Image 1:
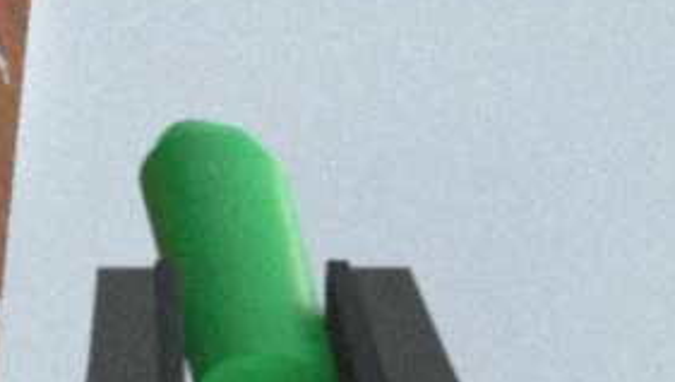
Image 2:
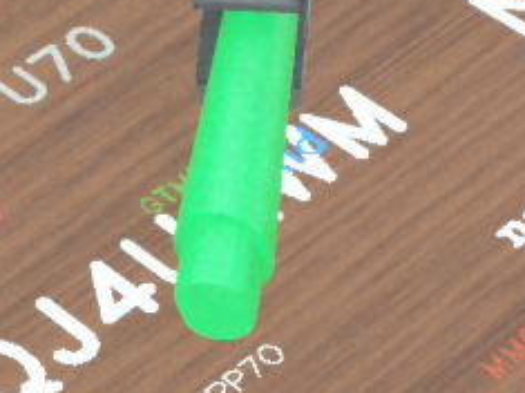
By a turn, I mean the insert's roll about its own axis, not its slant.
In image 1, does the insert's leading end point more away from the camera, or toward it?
away
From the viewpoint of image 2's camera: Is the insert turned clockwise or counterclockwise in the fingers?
counterclockwise
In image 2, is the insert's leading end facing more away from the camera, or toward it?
toward
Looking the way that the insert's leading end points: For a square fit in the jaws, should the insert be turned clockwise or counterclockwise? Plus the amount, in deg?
counterclockwise, 14°
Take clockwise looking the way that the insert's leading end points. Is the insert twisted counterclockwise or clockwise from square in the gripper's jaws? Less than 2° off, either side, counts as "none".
clockwise
